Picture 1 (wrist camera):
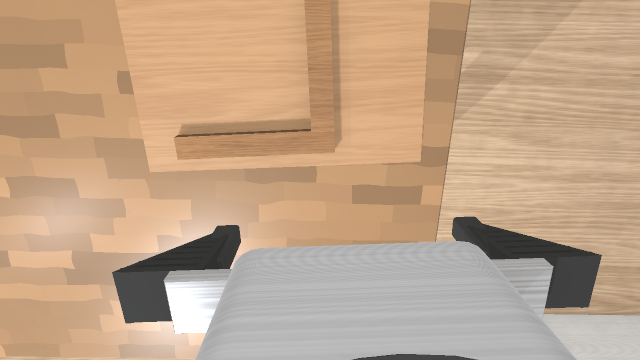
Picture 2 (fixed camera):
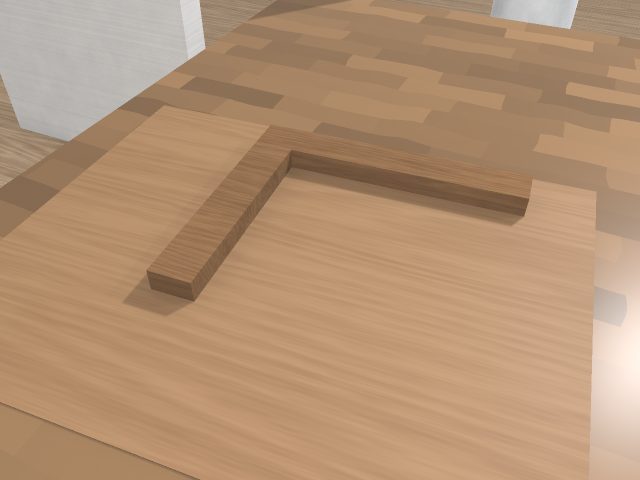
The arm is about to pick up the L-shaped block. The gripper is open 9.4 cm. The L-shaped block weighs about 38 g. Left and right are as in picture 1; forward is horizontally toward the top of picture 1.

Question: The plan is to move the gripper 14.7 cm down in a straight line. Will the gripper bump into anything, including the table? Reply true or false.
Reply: false
